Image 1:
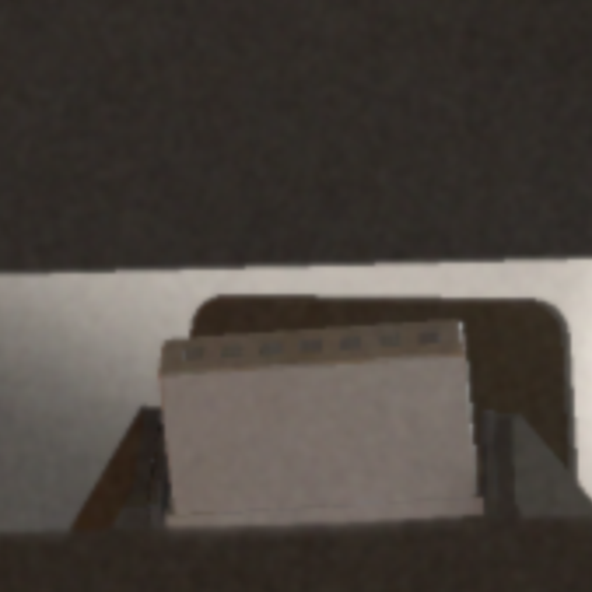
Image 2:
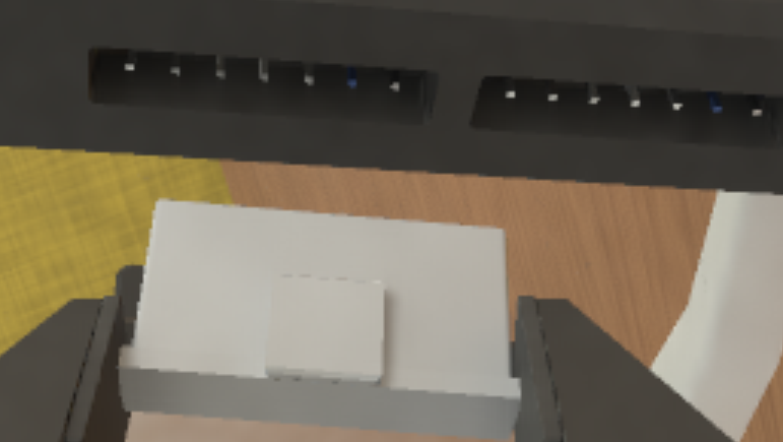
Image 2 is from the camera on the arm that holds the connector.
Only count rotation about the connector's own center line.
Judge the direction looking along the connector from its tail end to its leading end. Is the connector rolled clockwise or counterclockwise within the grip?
Clockwise

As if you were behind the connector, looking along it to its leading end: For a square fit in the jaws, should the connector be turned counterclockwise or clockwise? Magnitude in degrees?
Counterclockwise, 5 degrees
